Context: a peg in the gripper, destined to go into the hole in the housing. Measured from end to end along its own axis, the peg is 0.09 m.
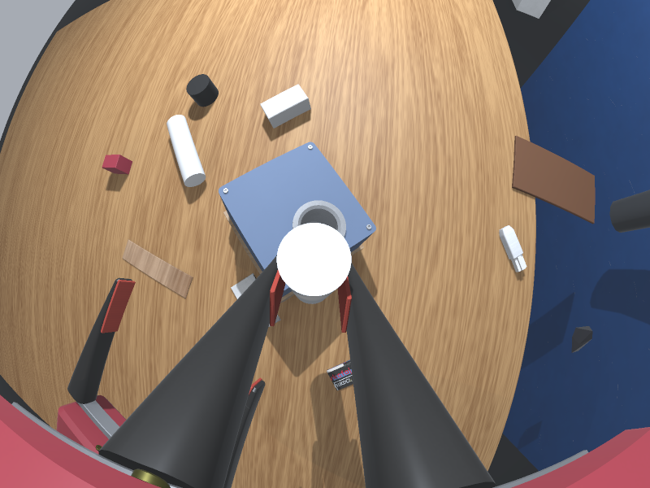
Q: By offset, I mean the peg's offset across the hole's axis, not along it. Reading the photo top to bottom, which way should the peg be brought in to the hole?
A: Toward the top
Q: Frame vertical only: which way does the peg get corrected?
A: Toward the top
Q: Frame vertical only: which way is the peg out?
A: Toward the bottom
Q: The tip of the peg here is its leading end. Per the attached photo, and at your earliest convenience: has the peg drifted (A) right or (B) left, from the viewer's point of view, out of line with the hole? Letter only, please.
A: B
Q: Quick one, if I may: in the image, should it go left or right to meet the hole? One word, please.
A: right
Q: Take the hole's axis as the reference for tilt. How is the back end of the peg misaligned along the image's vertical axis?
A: Tilted down
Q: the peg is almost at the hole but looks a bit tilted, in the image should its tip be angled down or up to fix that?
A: its tip should be angled down.
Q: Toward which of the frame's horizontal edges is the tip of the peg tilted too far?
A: Toward the top edge
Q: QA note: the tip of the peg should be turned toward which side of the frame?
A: Left
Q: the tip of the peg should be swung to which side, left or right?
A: left
